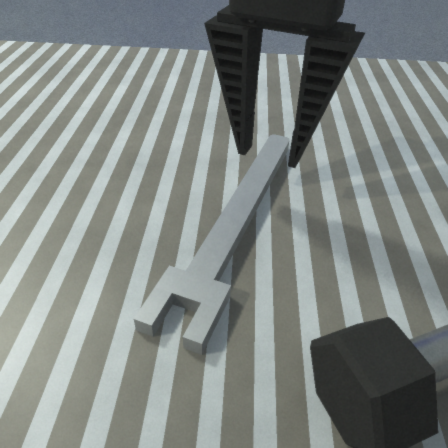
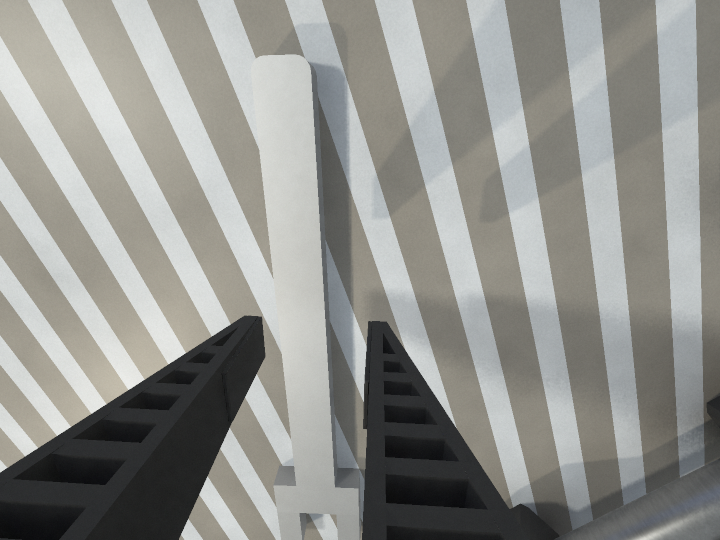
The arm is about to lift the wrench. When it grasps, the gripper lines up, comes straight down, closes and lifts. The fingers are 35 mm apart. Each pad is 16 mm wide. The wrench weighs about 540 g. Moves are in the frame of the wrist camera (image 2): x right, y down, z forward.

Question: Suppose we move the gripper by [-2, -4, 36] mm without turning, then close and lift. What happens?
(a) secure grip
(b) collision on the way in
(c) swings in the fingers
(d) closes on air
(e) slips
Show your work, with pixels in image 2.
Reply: Open fingertips: [281, 313] and [361, 317]
Their height above the table: 9 mm
Way in: a finger hits the wrench at [277, 300].
Answer: b
